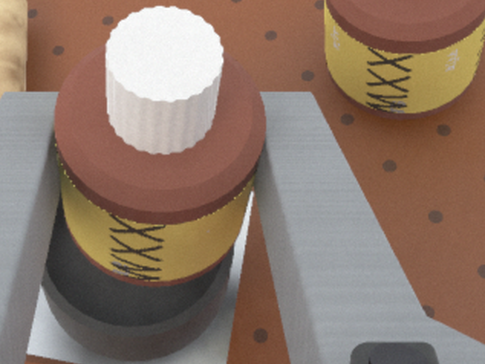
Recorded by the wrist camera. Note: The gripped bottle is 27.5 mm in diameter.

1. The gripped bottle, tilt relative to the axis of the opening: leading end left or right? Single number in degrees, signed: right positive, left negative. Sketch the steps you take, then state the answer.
Leading end at (154, 206)
30 mm back along its center line: (161, 100)
If it were straight, that would be at (152, 111)
The difference has a component of 9.1 px right
At about 7.97 px/mm, that's 9.1 / 7.97 = 1.1 mm
Its back end leans asin(1.1 / 30) = 2° that way, so its leading end points left
So: -2
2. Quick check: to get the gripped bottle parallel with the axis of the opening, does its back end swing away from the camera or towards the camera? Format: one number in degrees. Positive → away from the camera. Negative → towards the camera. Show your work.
If it were straight, the gripped bottle would be seen about 23° from end-on
It's seen about 26° from end-on
Its back end leans 26 - 23 = 3° away from the camera, so its leading end points towards the camera
So: -3
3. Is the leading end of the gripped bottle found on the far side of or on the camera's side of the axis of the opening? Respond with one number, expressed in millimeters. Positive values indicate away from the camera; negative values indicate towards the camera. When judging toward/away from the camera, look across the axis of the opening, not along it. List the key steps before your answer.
Leading end at (154, 206), opening at (133, 236)
Gap along the axis ≈ 5.5 mm
Pushed straight in, it lands at (154, 220)
Its miss has a component of 14.5 px away from the camera
Scale that way ≈ 5.9 px/mm
Offset = 14.5 / 5.9 = 2.5 mm
So: 2.5
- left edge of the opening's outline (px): (41, 240)
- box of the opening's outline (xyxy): [42, 154, 224, 326]
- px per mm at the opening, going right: 6.3
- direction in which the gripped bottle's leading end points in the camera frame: [-0.03, 0.54, 0.84]
